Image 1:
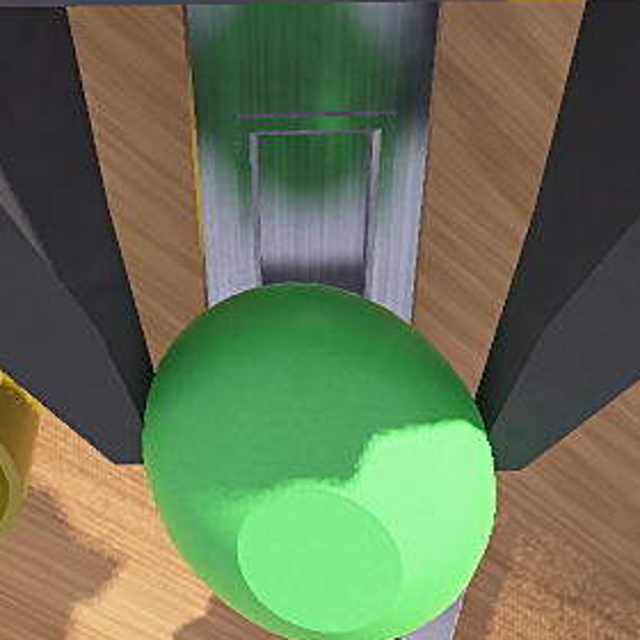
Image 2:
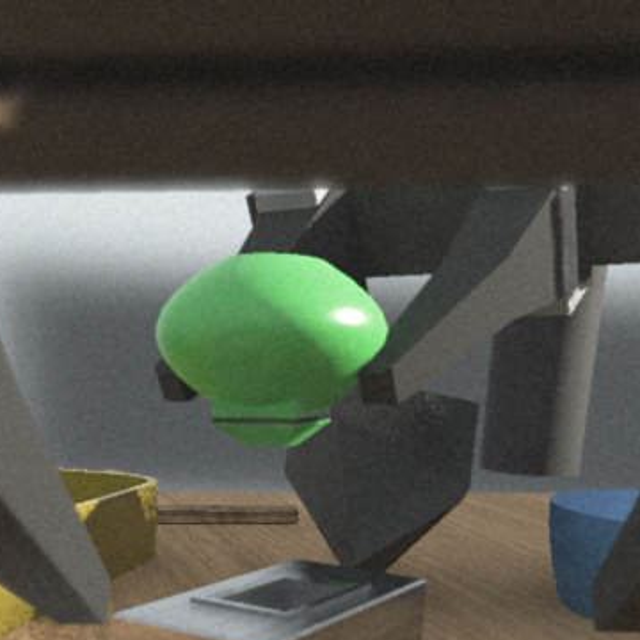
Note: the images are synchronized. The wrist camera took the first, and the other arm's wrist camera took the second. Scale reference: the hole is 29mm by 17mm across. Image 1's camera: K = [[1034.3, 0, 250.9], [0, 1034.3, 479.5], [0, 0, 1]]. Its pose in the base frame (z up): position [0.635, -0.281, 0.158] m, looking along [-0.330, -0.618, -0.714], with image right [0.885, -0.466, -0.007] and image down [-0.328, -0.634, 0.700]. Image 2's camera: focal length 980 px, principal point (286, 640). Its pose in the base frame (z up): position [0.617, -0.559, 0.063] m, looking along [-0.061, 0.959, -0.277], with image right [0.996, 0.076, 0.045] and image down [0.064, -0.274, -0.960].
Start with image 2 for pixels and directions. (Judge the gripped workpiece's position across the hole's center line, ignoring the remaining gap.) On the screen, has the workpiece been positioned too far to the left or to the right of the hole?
It has been positioned too far to the left.
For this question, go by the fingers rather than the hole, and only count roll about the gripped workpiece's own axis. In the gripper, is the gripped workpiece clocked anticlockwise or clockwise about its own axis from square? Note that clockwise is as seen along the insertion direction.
anticlockwise
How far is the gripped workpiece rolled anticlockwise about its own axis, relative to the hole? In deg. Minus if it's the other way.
+15
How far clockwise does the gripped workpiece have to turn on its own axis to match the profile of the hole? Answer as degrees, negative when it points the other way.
+15
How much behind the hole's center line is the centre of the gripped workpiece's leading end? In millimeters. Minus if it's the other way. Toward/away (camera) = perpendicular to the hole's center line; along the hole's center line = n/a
-5.7
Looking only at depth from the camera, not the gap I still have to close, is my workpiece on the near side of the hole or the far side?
It's on the near side.
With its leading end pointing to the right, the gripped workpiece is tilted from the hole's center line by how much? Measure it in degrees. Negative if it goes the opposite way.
+2
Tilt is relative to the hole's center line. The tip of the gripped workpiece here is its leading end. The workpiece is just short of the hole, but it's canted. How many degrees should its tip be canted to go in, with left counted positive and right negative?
+2°
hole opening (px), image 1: (314, 225)
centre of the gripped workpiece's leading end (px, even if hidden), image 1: (322, 382)
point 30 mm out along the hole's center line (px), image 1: (322, 343)
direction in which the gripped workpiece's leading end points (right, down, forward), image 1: [0.05, -0.70, 0.71]
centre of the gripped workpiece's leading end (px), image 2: (274, 445)
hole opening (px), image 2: (284, 590)
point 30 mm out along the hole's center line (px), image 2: (291, 444)
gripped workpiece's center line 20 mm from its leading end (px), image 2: (274, 338)
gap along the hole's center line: 30.2 mm
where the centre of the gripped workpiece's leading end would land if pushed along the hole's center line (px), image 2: (268, 595)
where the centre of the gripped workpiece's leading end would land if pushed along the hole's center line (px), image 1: (314, 262)
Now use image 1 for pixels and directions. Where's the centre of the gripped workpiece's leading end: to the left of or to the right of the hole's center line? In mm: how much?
0.4 mm left
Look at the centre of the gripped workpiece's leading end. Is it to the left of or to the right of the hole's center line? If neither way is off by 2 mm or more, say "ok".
ok
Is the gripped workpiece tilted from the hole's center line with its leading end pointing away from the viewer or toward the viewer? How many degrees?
0°
